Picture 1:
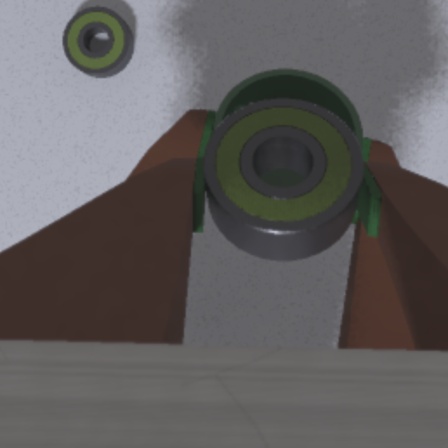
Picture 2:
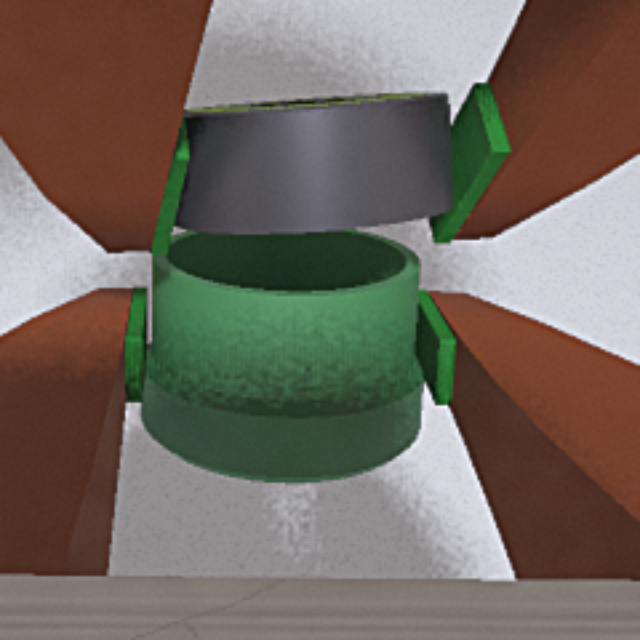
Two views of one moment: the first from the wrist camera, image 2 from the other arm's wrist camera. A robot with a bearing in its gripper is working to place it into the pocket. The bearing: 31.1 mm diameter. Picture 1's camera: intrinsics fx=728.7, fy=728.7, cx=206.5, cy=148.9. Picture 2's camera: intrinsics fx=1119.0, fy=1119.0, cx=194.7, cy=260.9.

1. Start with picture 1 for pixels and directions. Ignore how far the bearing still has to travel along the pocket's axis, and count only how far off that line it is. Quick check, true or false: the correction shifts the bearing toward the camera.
False

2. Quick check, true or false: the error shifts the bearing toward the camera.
True

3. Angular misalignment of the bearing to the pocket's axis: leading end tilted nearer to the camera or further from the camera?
nearer

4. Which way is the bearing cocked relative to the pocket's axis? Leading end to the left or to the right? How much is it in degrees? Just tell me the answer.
right, 5 degrees

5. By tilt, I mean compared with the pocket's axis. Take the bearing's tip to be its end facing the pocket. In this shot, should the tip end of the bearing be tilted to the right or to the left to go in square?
It should be tilted to the left.

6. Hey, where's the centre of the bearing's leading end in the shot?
(281, 192)

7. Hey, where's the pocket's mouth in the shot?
(287, 132)

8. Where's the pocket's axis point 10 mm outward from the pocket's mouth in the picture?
(291, 111)

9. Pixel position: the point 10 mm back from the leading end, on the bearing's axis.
(282, 166)

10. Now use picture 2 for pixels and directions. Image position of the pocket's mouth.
(285, 254)

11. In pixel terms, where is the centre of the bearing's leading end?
(310, 212)

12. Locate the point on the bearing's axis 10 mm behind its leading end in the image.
(305, 121)

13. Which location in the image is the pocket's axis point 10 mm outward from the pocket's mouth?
(288, 179)

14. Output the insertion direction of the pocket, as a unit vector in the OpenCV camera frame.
[-0.01, 0.96, 0.28]

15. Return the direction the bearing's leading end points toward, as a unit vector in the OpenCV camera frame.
[0.07, 0.98, 0.16]

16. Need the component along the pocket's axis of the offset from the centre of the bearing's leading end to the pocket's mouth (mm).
10.5 mm

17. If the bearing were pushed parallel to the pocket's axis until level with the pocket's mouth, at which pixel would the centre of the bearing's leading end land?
(306, 302)

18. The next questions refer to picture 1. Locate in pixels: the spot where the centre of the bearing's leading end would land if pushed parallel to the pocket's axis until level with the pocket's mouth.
(277, 210)
